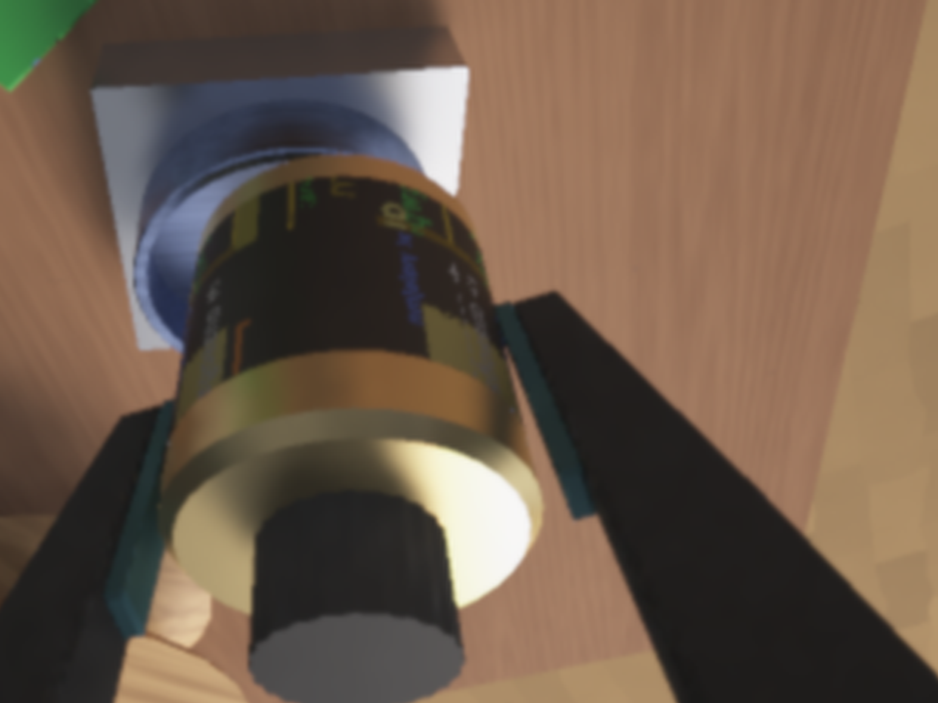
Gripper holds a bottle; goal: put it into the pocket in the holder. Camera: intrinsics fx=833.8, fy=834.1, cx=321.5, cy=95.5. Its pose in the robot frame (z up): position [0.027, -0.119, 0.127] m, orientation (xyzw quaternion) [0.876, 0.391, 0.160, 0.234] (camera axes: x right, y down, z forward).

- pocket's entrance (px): (293, 277)
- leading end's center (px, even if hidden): (338, 256)
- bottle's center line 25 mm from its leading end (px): (344, 393)
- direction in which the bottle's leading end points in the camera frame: [-0.02, -0.56, 0.83]
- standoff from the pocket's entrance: 3.7 mm
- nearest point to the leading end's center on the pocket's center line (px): (295, 294)
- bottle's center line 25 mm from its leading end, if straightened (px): (360, 390)
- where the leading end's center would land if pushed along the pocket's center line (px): (335, 240)

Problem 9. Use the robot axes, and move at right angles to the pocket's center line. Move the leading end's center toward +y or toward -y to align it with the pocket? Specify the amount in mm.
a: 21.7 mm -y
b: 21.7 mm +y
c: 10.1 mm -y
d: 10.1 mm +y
c

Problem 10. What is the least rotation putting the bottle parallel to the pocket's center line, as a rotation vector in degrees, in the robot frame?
[-4, 2, 0]

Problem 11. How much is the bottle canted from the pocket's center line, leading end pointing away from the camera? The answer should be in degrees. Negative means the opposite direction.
-1

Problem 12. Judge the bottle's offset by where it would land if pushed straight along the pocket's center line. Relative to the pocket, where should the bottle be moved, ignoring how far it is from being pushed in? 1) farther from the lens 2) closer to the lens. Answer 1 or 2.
1

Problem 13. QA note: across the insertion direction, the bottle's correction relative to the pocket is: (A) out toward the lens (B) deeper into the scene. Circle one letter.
B

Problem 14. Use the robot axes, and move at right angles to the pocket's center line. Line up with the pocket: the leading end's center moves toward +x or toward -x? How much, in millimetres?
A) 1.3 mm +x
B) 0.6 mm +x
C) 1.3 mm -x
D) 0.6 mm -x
A

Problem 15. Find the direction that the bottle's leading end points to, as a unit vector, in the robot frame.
[0.04, 0.08, -1.00]

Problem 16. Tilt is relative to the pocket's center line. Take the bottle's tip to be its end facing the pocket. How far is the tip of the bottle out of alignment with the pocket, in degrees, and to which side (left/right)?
5 degrees, right

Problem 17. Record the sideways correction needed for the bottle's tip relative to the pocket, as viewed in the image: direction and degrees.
Left, 5°
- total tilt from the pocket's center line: 5 degrees
